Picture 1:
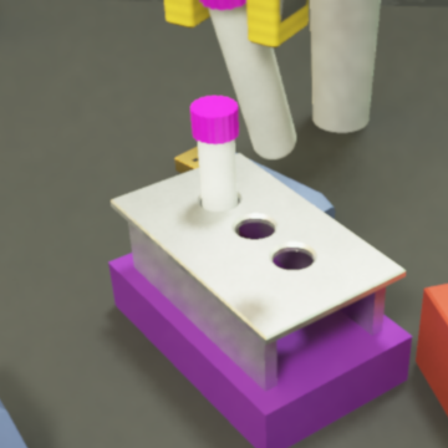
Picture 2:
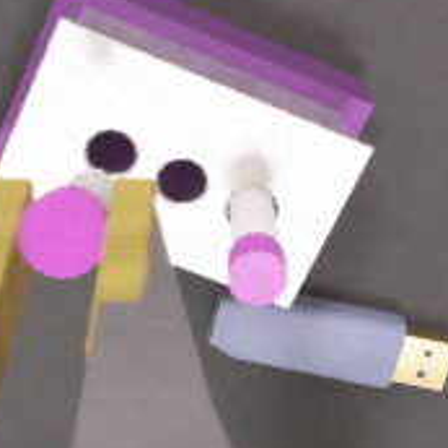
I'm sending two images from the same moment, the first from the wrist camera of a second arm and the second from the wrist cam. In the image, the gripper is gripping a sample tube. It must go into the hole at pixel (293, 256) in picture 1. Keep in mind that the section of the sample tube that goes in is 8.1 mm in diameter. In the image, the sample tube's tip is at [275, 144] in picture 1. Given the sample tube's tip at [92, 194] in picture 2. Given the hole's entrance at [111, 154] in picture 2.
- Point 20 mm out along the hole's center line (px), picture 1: [293, 174]
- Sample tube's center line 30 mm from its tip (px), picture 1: [237, 14]
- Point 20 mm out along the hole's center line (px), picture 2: [101, 206]
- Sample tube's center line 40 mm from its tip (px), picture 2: [64, 232]
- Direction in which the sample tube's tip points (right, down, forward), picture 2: [-0.01, 0.05, 1.00]
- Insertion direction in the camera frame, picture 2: [0.01, -0.31, 0.95]
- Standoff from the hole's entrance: 30.3 mm
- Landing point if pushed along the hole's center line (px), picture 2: [107, 116]
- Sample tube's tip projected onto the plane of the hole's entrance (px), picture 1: [277, 275]
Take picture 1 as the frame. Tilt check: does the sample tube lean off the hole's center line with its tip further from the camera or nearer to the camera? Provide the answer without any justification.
Further
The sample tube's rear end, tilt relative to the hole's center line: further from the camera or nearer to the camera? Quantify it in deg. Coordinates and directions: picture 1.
Nearer, 18°
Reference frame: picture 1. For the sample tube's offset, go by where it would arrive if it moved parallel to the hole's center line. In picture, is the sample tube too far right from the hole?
No
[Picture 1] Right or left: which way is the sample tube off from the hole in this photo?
It's off to the left.
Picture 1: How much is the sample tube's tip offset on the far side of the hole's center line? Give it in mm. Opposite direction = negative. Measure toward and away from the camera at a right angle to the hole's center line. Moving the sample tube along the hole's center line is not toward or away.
-6.6
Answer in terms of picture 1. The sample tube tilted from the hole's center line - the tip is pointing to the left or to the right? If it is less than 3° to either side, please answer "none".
Right
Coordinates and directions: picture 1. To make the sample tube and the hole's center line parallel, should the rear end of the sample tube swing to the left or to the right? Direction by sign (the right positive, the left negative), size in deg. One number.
11
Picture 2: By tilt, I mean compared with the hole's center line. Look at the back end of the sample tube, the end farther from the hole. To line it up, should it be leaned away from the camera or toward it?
Away
